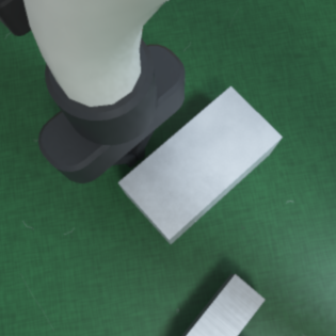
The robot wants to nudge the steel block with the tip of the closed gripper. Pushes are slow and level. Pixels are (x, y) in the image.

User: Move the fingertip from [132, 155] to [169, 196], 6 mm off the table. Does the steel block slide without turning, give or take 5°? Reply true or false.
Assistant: false
